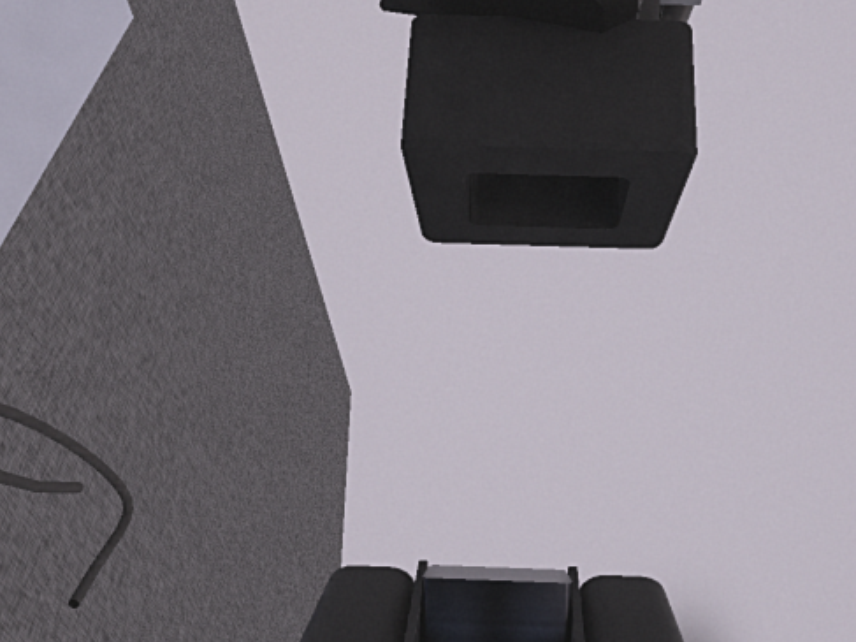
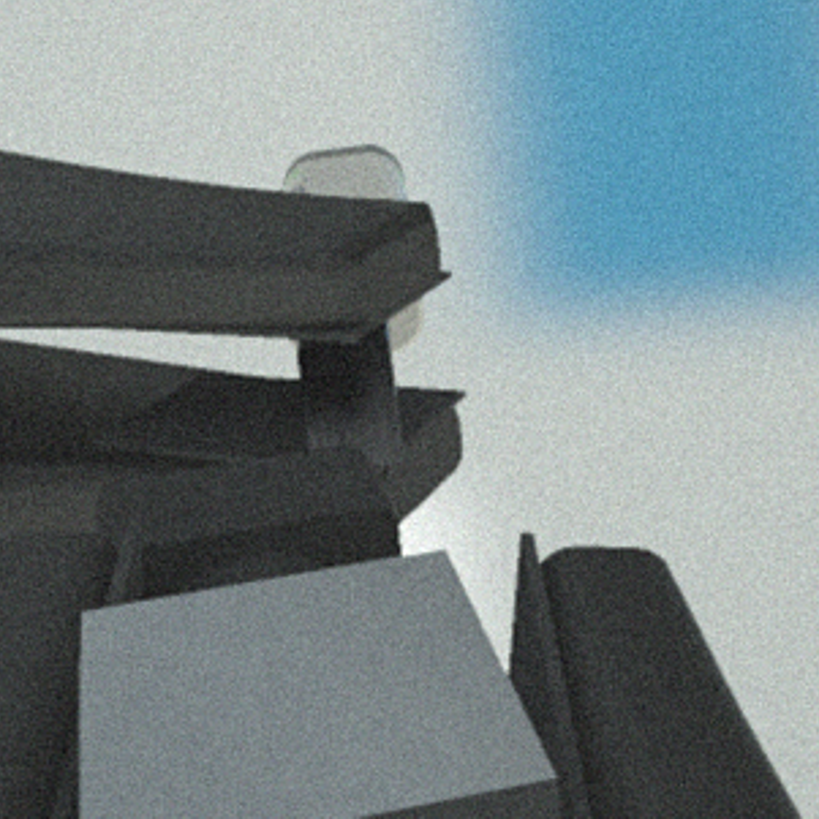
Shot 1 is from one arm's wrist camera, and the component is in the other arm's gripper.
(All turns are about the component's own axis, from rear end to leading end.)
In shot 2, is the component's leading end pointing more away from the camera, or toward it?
Away
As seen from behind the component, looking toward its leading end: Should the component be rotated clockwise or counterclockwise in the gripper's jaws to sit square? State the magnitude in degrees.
8° clockwise
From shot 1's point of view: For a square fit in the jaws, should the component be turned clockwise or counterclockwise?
Counterclockwise
